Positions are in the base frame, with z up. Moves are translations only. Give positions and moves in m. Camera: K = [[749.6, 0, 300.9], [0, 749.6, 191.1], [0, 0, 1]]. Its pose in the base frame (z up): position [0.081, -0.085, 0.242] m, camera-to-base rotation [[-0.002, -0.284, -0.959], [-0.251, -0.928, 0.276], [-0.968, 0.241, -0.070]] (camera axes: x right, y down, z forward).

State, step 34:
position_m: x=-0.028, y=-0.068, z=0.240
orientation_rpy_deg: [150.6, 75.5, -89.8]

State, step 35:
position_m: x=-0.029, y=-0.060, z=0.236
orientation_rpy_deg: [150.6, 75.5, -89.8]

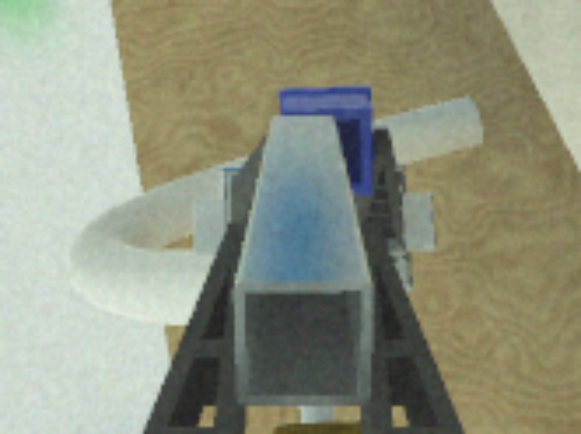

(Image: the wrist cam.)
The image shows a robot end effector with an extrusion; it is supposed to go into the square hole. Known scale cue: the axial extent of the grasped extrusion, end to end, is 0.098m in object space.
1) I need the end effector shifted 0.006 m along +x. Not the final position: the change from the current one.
x=0.006, y=0.000, z=0.000

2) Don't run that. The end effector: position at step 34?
x=-0.028, y=-0.068, z=0.240

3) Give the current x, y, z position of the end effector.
x=-0.029, y=-0.060, z=0.236

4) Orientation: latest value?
[150.6, 75.5, -89.8]
